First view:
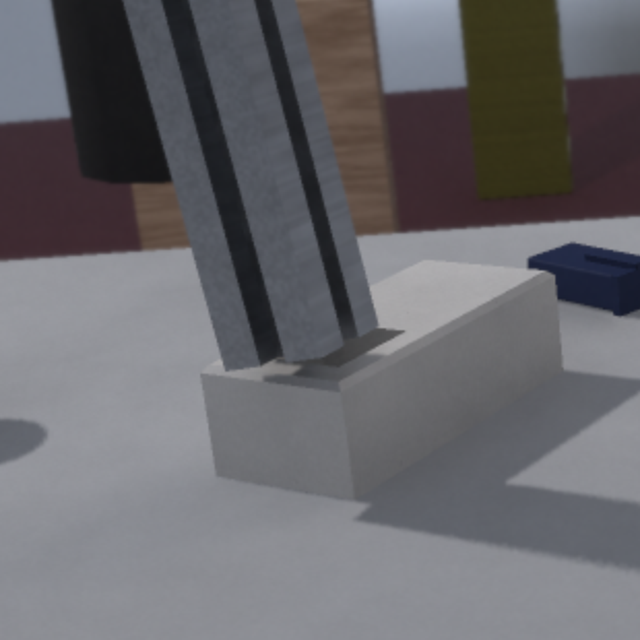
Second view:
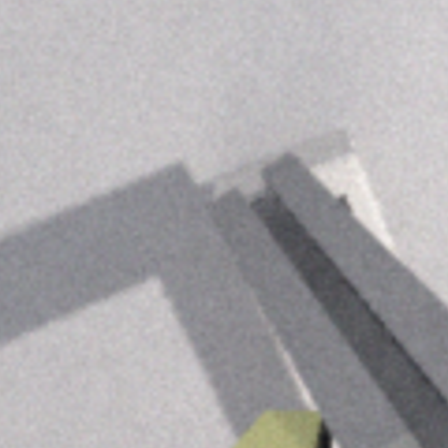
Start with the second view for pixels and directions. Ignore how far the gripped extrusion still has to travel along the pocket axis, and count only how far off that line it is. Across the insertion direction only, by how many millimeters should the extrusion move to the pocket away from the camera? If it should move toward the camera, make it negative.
+11.3 mm

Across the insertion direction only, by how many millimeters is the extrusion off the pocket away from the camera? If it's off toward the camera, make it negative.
-11.3 mm

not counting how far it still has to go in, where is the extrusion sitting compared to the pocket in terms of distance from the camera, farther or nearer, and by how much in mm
nearer, 11.3 mm

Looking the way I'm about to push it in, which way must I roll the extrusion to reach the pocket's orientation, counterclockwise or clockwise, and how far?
Clockwise, 9°.

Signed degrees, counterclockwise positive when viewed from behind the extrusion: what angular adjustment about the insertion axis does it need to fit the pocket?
-9

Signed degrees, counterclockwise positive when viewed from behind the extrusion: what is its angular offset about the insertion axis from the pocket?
+9

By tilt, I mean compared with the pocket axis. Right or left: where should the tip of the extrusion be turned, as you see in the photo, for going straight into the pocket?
right

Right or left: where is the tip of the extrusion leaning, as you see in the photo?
left

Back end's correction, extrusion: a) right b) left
b

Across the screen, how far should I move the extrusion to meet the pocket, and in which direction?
8.2 mm to the right

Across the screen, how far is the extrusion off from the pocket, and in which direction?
8.2 mm to the left
